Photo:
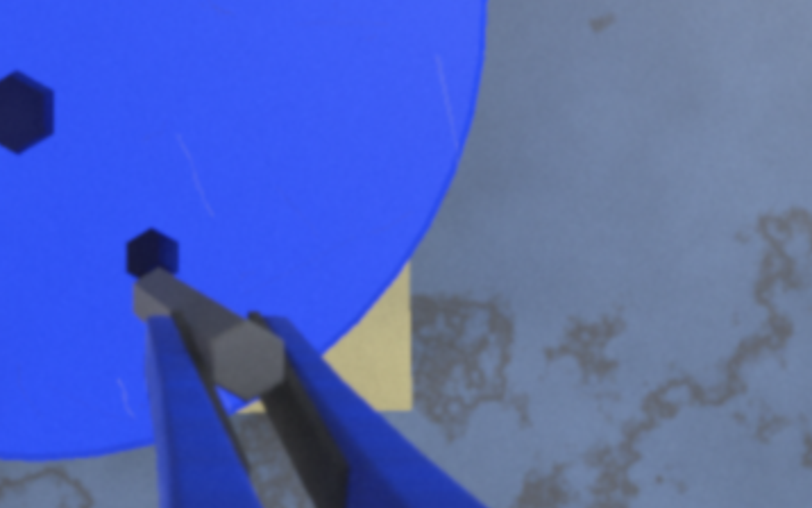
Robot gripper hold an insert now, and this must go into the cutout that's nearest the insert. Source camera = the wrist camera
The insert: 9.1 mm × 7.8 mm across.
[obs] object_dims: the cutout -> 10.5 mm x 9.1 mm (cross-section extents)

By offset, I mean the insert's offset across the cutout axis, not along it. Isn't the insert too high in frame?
No
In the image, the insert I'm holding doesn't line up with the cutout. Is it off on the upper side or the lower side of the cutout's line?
lower
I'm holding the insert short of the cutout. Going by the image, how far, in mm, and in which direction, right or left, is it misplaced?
3.9 mm, left
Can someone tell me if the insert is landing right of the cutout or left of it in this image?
It's landing left of it.
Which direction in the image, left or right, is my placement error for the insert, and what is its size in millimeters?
Left, 3.9 mm
